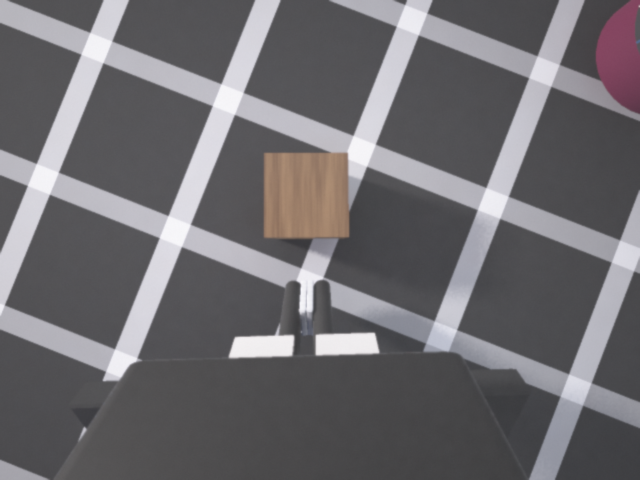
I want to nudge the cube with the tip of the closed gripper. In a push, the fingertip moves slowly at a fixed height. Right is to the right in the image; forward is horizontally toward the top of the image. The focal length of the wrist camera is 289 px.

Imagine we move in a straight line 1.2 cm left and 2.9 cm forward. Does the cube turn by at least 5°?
Yes.
